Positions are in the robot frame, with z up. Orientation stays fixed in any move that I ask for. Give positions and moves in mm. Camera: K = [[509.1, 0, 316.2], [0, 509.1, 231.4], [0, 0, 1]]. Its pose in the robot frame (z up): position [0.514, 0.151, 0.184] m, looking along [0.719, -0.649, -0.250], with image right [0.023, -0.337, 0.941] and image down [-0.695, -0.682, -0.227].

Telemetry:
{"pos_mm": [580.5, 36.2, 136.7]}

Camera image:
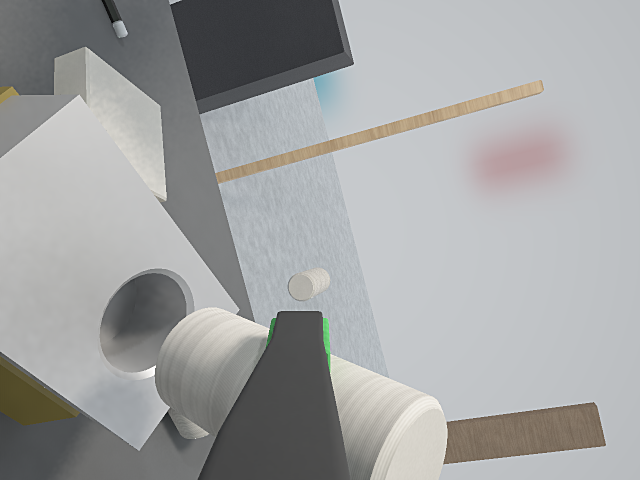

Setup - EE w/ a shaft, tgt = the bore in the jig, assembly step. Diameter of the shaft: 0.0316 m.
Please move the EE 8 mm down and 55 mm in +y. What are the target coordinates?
[580.5, 91.2, 128.7]

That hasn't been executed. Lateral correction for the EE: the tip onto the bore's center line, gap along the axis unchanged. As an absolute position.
[584.4, 33.6, 138.9]
